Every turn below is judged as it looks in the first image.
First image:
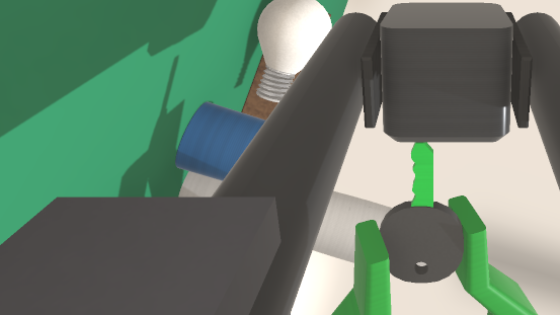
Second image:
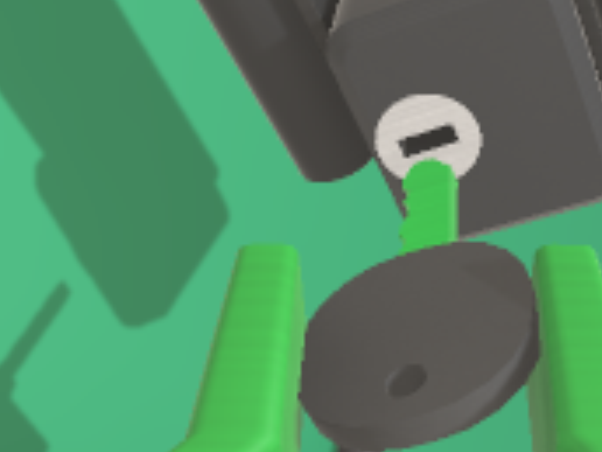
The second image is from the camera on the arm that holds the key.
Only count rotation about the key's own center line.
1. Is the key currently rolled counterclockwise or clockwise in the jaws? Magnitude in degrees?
22 deg clockwise
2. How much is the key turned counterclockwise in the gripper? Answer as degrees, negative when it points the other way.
-22
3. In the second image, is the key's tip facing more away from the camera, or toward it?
Away
